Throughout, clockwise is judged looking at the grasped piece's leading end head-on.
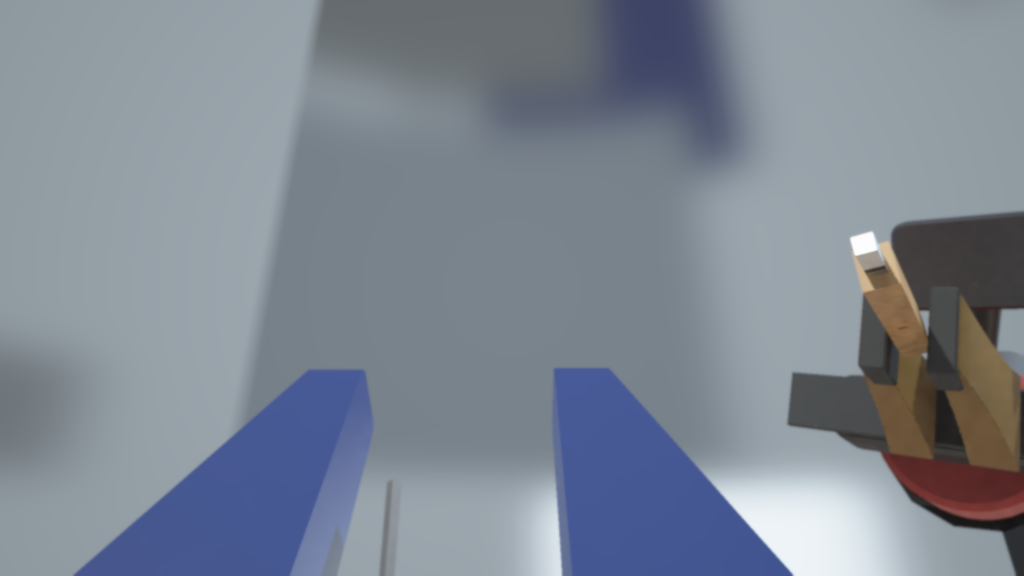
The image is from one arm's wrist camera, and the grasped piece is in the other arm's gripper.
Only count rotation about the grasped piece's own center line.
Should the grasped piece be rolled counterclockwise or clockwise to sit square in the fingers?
Clockwise
